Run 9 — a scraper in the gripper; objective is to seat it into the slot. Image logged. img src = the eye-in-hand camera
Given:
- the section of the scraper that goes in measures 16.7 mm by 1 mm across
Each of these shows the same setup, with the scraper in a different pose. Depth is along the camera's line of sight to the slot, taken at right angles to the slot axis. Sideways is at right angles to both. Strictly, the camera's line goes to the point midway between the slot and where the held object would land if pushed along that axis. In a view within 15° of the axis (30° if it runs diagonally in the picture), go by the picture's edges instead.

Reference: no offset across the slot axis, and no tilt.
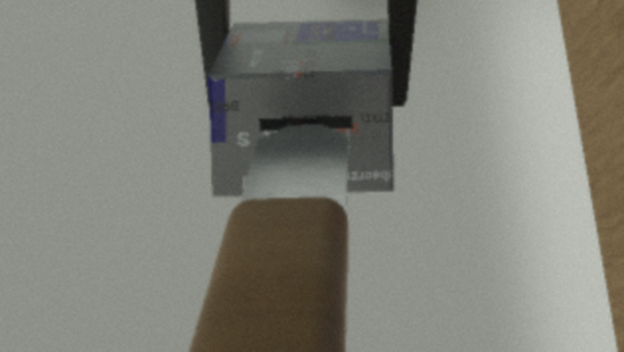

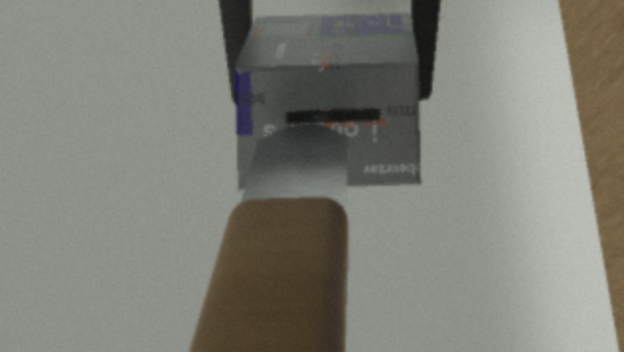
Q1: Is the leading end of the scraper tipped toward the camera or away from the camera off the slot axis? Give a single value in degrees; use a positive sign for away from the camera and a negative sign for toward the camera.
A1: 0
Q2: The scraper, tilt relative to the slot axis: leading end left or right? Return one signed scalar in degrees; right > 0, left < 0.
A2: 0
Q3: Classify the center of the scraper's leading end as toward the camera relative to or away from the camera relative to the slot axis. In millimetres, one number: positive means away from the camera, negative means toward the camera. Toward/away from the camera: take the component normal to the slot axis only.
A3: 2
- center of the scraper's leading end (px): [305, 126]
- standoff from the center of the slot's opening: 0 mm

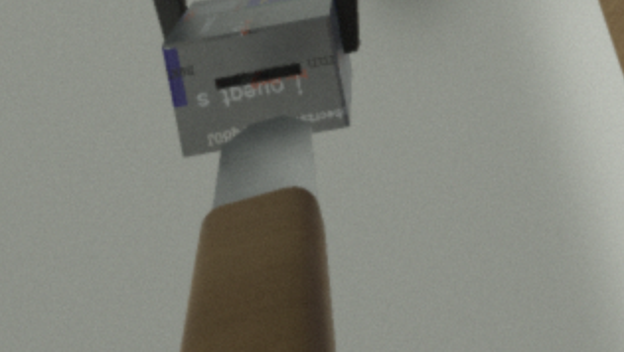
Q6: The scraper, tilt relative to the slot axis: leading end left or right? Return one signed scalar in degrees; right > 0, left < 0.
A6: -4
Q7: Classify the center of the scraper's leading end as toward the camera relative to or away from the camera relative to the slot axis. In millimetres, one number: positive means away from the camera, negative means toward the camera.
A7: 2
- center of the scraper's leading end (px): [267, 120]
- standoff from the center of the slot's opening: 18 mm

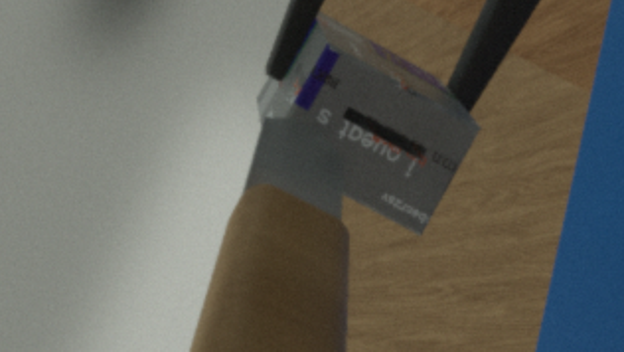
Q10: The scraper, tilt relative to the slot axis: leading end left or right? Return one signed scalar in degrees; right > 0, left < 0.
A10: 8
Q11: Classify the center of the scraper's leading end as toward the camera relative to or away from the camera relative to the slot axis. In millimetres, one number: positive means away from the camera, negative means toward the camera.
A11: -8
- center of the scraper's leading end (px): [305, 126]
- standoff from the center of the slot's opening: 0 mm

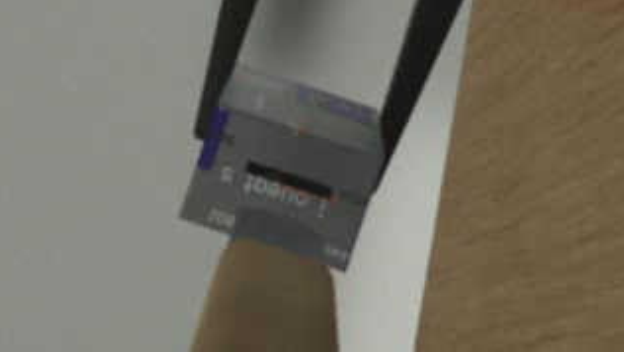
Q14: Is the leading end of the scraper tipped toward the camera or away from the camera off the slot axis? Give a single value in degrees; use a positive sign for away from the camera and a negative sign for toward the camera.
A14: 6
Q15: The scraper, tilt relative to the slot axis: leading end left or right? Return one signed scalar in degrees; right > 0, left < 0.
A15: -1
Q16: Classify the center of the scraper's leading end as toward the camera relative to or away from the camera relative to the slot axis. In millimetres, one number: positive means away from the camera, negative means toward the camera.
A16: 4
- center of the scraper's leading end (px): [281, 215]
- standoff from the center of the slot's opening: 9 mm
